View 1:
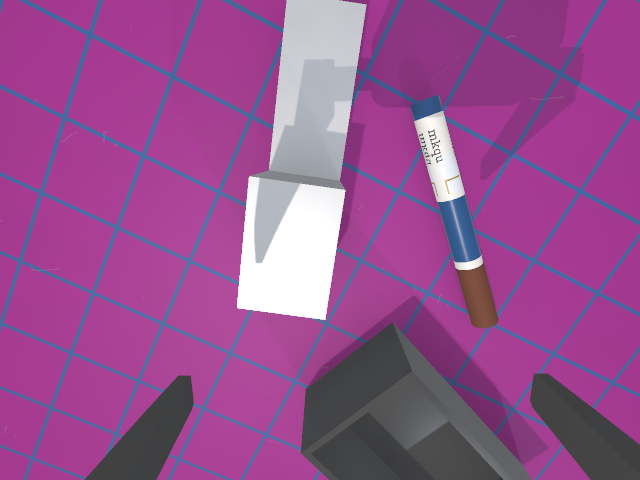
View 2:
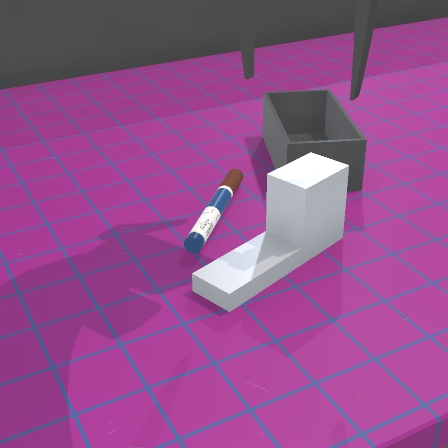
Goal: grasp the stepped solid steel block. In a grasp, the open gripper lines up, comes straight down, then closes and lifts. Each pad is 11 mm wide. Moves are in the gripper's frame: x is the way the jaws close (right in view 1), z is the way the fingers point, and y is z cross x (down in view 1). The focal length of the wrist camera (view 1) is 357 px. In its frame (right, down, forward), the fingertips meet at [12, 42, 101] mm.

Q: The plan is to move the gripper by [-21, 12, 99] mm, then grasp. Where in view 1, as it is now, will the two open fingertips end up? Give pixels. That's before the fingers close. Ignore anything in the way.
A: [220, 295] and [391, 293]

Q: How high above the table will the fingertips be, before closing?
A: 29 mm

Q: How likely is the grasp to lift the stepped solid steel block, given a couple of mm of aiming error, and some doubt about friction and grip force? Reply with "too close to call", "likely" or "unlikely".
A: unlikely

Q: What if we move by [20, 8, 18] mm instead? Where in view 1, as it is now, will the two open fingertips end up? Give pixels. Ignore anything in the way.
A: [272, 376] and [559, 374]

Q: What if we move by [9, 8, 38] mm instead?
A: [250, 344] and [496, 342]

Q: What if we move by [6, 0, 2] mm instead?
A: [216, 383] and [549, 382]

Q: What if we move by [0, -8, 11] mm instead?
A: [202, 344] and [515, 342]
